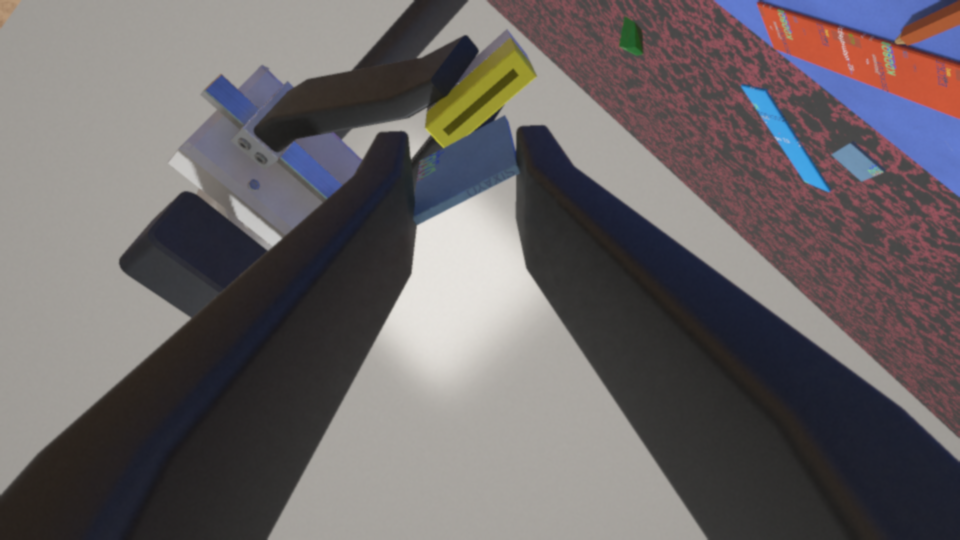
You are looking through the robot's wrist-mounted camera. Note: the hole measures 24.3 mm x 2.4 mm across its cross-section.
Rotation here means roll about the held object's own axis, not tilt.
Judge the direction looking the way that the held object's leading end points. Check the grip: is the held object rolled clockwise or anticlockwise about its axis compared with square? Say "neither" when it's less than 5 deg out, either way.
Anticlockwise
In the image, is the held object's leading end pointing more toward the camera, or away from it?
Away
